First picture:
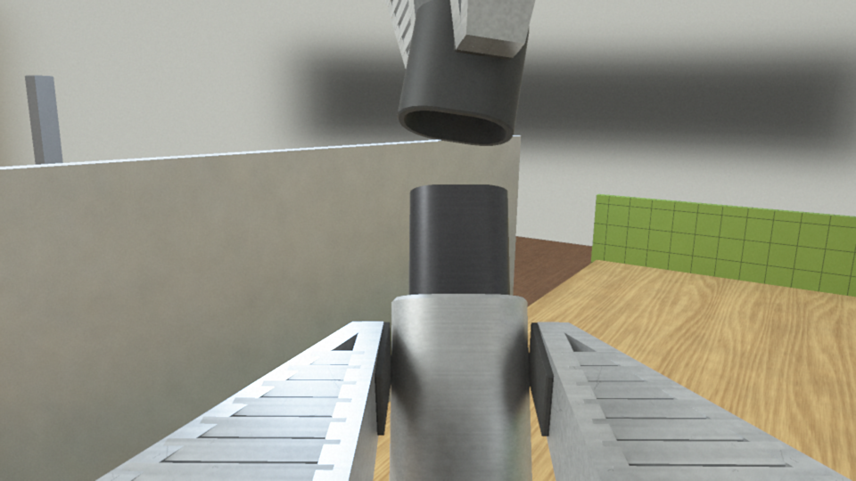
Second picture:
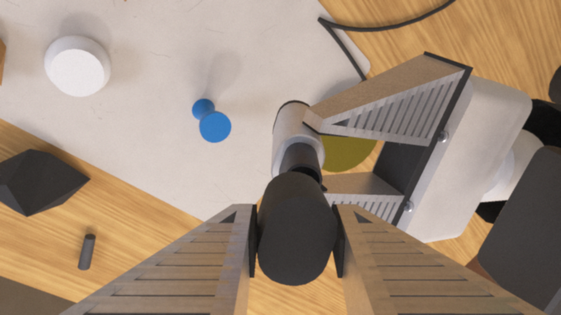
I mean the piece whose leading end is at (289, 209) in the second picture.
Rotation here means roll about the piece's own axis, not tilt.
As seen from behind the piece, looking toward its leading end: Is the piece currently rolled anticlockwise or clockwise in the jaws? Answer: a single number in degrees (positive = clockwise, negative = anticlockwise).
17.2
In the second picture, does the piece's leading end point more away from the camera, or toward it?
away
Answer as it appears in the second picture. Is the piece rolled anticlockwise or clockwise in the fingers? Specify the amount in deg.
17.2° clockwise
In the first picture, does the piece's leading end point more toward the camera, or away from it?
toward
